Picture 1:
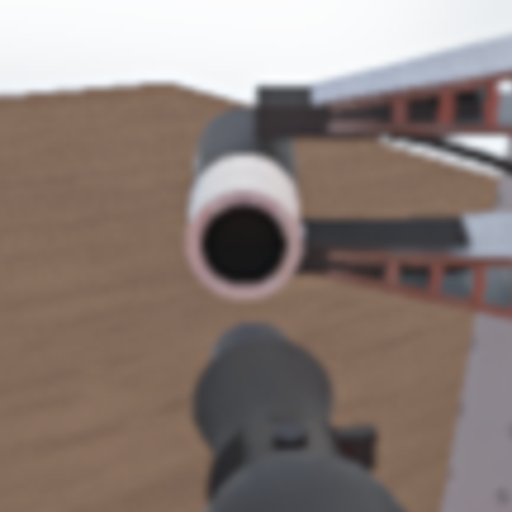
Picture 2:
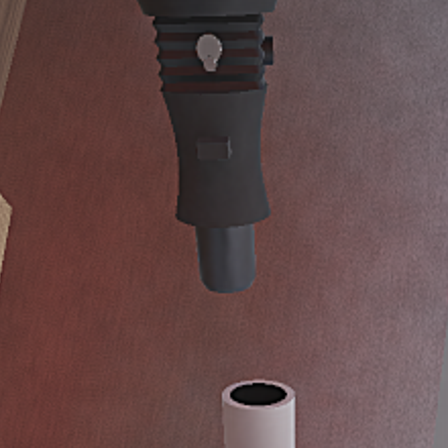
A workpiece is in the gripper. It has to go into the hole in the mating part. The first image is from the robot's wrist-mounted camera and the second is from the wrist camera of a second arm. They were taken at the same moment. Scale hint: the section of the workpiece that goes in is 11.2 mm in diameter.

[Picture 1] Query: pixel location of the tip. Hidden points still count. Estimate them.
(250, 355)
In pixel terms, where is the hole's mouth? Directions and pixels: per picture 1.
(244, 245)
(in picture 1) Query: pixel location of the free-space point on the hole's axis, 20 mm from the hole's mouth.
(243, 302)
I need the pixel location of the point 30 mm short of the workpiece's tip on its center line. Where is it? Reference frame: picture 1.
(280, 472)
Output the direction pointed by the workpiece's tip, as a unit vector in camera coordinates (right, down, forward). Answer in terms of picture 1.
[-0.13, -0.59, 0.80]
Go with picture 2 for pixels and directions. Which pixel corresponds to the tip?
(228, 283)
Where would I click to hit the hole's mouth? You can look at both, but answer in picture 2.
(258, 394)
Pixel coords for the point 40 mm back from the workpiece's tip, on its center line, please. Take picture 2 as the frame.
(210, 35)
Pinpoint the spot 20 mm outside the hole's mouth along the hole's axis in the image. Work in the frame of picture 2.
(256, 303)
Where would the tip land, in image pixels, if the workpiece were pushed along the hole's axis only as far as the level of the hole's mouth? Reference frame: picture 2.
(233, 395)
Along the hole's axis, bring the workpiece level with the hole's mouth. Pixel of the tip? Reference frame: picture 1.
(251, 282)
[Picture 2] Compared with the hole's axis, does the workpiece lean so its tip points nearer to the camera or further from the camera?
further
